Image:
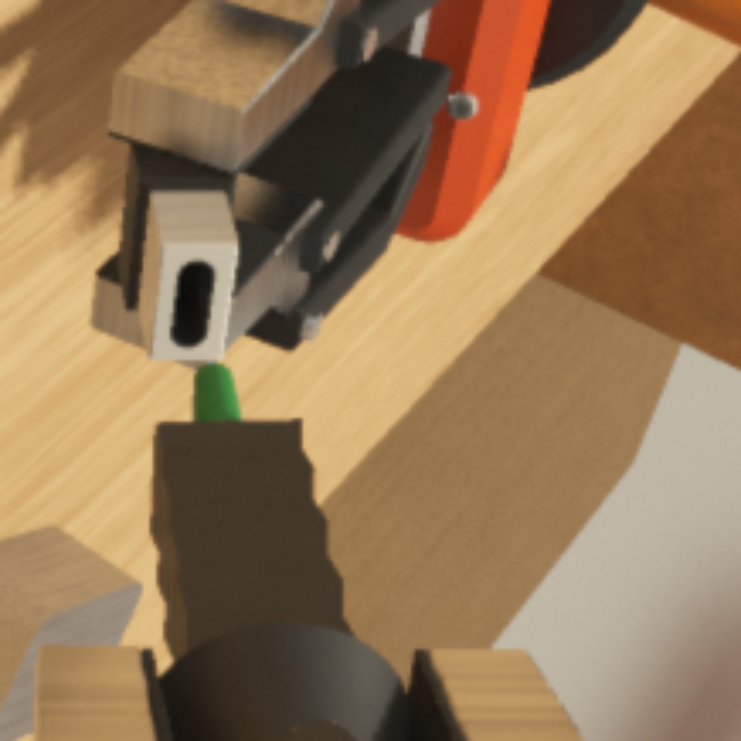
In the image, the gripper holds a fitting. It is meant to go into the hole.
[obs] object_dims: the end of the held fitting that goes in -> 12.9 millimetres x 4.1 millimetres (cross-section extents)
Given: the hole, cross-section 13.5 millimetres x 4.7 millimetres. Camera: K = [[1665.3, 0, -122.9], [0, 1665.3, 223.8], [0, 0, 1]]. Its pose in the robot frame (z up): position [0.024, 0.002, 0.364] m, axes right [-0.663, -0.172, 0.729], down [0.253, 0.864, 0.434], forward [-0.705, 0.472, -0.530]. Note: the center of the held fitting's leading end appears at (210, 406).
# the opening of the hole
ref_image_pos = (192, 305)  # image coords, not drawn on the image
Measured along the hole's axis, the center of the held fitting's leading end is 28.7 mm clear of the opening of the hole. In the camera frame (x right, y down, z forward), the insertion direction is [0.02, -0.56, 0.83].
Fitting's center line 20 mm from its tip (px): (237, 549)
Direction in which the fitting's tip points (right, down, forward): [0.03, -0.60, 0.80]
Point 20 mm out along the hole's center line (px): (216, 412)
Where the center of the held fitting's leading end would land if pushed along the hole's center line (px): (176, 249)
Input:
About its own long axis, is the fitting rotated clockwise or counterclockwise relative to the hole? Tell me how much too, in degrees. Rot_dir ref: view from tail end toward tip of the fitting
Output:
4 deg counterclockwise
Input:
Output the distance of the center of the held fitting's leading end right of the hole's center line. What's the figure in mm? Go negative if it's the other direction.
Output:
-0.4
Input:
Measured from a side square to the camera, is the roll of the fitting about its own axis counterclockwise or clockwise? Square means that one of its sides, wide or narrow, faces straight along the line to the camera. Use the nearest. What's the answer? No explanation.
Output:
Clockwise
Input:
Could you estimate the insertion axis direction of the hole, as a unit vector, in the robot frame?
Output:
[-0.74, -0.10, -0.67]
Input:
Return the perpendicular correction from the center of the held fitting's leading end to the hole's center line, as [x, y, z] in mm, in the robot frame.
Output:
[-3.3, 7.7, 2.6]
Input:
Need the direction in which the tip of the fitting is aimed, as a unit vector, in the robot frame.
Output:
[-0.74, -0.14, -0.66]
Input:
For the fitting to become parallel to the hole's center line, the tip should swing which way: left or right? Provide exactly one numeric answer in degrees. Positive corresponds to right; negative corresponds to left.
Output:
-1
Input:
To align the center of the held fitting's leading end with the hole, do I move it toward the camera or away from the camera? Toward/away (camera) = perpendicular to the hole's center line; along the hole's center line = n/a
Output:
Away
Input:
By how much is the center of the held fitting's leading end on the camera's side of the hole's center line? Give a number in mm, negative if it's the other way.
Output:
8.7
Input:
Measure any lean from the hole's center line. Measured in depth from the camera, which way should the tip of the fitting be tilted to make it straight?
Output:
Away from the camera
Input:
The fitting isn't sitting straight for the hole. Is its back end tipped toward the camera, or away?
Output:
Away
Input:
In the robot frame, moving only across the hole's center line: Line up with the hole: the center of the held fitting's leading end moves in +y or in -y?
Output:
+y
